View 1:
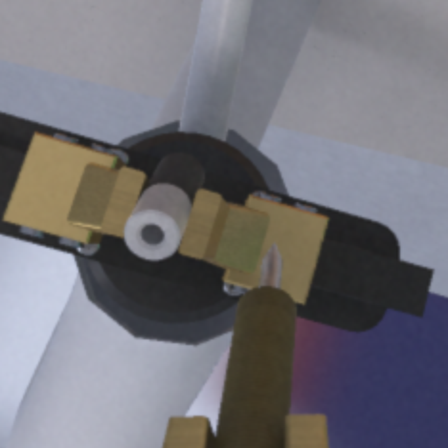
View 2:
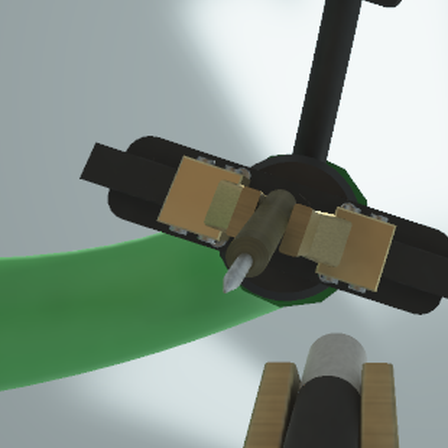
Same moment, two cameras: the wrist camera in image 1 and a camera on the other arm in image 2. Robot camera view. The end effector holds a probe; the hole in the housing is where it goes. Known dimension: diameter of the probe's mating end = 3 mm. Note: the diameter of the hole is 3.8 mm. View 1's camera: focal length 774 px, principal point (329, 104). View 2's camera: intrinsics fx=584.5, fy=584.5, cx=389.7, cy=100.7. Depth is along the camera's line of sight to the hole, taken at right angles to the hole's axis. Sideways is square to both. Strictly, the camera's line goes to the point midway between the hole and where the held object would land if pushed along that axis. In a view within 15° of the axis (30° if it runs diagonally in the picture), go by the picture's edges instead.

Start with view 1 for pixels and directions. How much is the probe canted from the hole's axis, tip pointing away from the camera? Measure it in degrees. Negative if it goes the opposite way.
-5
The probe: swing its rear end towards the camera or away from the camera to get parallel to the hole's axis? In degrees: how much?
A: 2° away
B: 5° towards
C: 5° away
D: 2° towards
B
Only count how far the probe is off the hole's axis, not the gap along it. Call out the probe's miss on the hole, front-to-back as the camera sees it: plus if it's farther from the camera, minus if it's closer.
-8.0 mm
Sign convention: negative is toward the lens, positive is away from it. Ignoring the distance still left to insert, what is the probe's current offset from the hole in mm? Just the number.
-8.0
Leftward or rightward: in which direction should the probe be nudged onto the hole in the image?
Leftward
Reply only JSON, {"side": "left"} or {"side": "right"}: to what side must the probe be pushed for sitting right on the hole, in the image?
{"side": "left"}
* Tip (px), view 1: (274, 244)
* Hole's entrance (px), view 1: (151, 236)
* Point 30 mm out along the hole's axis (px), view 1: (95, 355)
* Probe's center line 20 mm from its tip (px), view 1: (263, 334)
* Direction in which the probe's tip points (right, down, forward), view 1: [0.00, -0.42, 0.91]
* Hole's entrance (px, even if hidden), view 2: (337, 358)
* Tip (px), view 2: (224, 292)
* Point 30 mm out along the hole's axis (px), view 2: (354, 265)
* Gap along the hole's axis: 0.55 cm
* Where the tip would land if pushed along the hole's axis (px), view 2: (213, 310)
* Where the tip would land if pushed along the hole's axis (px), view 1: (277, 227)
